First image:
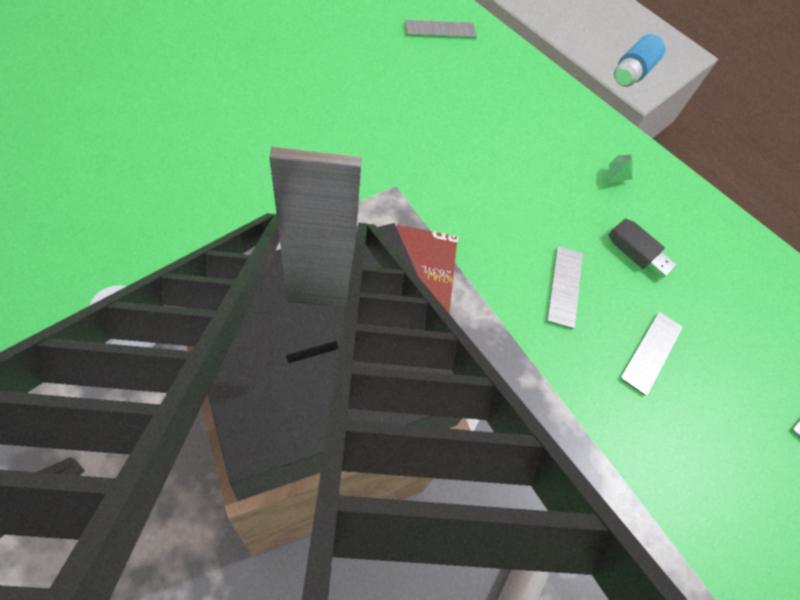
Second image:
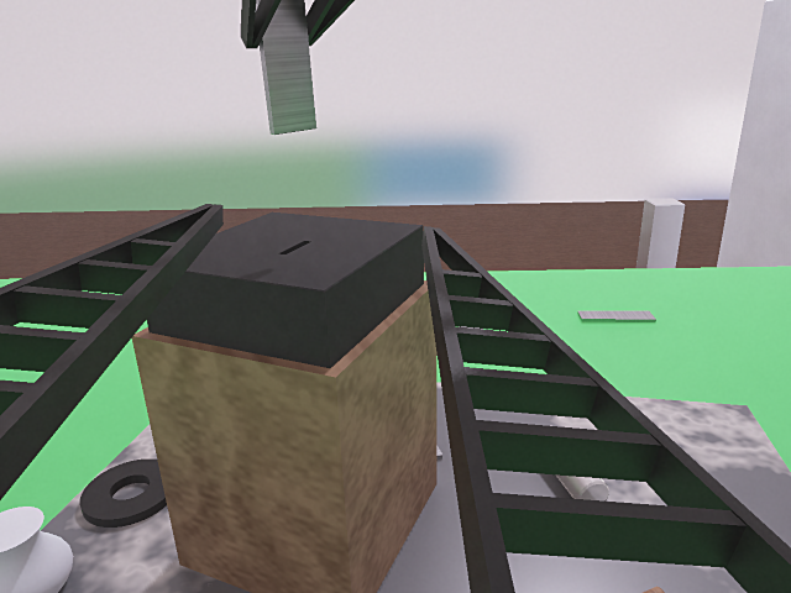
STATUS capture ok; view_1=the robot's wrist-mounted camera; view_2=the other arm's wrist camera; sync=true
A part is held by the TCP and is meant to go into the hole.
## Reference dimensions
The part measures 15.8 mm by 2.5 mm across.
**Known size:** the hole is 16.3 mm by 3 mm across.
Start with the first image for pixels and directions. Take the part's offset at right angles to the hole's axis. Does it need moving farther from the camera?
Yes.
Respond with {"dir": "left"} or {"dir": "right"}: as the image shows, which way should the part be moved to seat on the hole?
{"dir": "left"}
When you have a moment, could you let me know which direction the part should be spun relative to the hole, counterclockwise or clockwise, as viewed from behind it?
Counterclockwise
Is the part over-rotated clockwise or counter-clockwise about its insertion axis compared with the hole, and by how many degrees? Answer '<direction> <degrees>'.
clockwise 24
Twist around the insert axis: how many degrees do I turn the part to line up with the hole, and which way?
24°, counterclockwise
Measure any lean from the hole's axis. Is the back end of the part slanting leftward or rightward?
It slants leftward.
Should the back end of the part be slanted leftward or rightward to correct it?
It should be slanted rightward.
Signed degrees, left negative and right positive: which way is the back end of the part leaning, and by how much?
-2°
